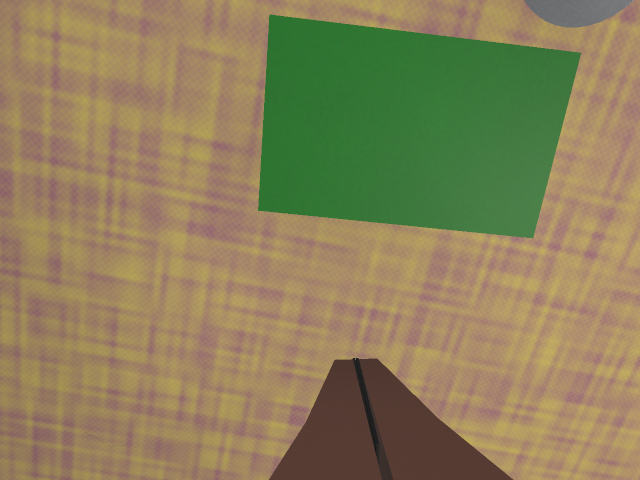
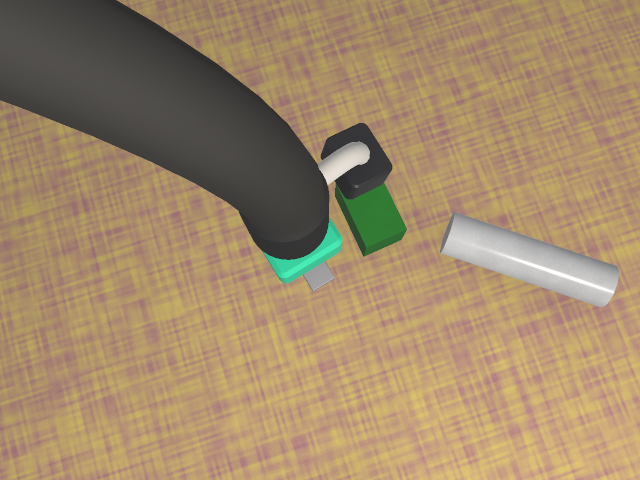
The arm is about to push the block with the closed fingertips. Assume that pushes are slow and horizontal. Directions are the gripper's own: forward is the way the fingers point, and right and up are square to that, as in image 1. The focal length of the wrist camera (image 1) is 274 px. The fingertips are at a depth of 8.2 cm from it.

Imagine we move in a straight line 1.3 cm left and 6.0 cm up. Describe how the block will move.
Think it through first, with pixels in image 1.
The push goes from [355, 366] to [304, 161].
In image 1, it goes mostly up.
The center of mass is at [385, 149].
The push's line passes left of the center of mass.
Pushing up, left of the center of mass, turns it clockwise.
Answer: It slides, and turns clockwise by about 25° (seen from above).

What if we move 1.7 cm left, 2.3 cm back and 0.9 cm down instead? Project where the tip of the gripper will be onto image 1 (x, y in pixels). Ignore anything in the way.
[293, 474]

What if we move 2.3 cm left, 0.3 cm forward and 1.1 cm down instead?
[281, 394]
